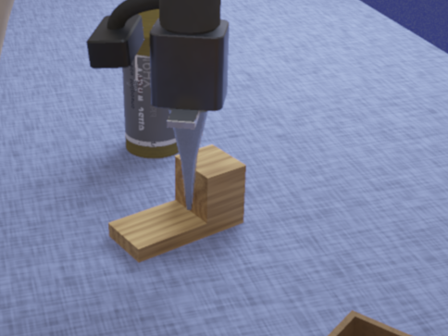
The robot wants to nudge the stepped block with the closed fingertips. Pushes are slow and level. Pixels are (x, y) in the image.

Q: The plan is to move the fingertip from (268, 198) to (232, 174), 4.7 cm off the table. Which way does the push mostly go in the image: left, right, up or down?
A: left

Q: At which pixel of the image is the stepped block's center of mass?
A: (195, 200)

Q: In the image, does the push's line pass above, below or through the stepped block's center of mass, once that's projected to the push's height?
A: Above it

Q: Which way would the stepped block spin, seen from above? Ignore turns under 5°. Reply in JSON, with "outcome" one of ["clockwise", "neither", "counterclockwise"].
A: {"outcome": "counterclockwise"}
